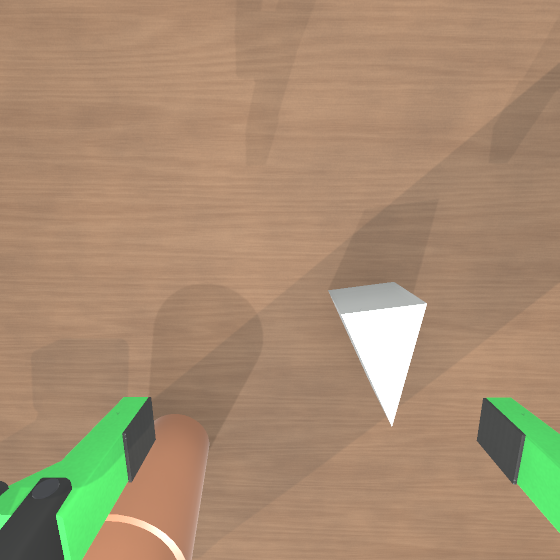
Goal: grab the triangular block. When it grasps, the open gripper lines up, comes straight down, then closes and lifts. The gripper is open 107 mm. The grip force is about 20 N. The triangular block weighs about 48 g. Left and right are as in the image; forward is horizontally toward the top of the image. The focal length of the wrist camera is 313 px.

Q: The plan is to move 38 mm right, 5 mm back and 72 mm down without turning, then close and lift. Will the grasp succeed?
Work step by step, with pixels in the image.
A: Open fingertips: (275, 342) and (468, 342)
Their height above the table: 18 mm
Way in: clear.
The fingers overlap it by 26 mm from their tips.
Width at the pads: 25 mm
Once gripped, the pads press on it about 15° from head-on.
Weight: about 48 g
Center of mass: (373, 332), 7 mm horizontally from the middle of where it's gripped
The pads can hold that.
Answer: Yes
